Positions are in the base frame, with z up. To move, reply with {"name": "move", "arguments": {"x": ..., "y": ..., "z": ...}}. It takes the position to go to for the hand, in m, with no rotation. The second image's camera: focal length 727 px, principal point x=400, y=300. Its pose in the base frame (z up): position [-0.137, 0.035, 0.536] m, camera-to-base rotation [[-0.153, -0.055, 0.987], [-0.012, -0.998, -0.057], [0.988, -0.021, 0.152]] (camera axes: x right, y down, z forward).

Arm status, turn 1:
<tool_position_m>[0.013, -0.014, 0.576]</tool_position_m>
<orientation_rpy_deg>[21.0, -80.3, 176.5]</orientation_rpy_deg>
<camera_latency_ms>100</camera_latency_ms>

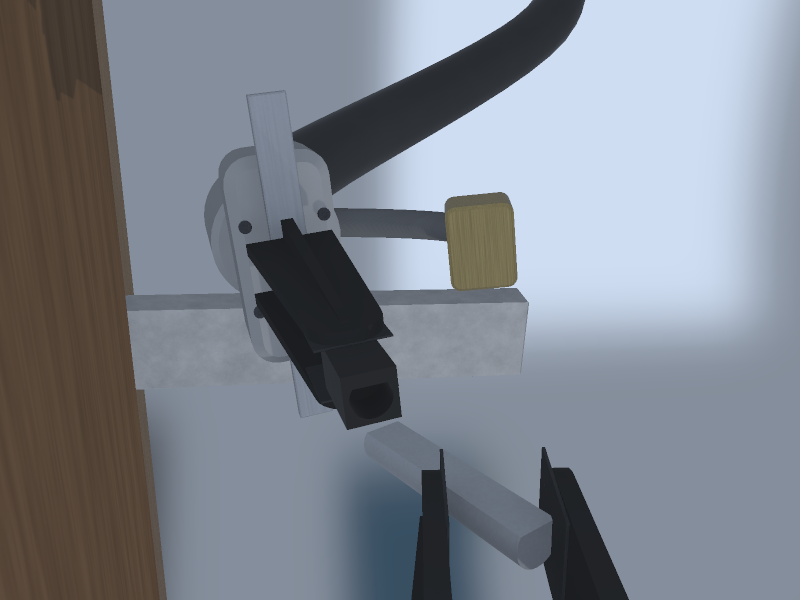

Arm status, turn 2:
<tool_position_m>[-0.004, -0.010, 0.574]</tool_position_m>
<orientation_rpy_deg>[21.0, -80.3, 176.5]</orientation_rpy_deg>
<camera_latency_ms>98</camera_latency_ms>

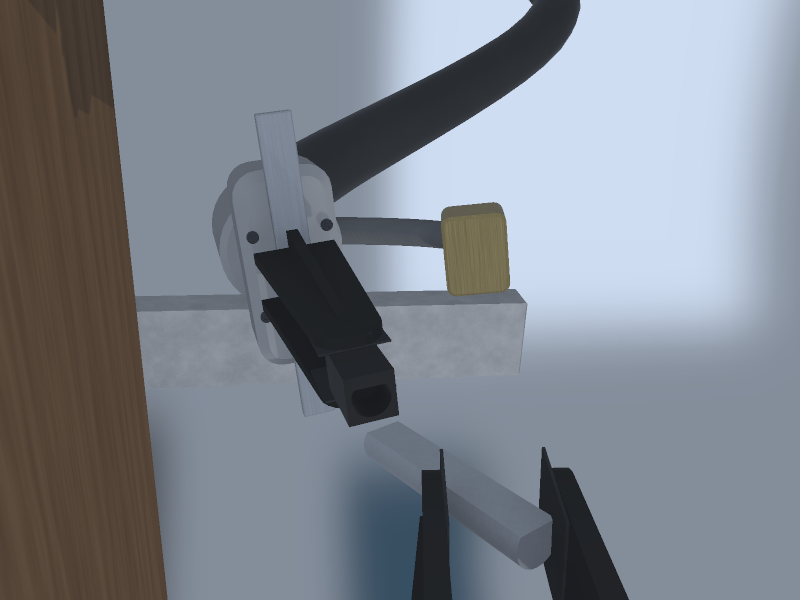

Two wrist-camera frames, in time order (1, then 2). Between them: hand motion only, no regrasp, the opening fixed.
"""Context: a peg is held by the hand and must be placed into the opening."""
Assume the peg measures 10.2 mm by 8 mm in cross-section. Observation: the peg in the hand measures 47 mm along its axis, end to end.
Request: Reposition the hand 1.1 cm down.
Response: {"name": "move", "arguments": {"x": -0.004, "y": -0.010, "z": 0.563}}
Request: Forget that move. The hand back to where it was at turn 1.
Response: {"name": "move", "arguments": {"x": 0.013, "y": -0.014, "z": 0.576}}
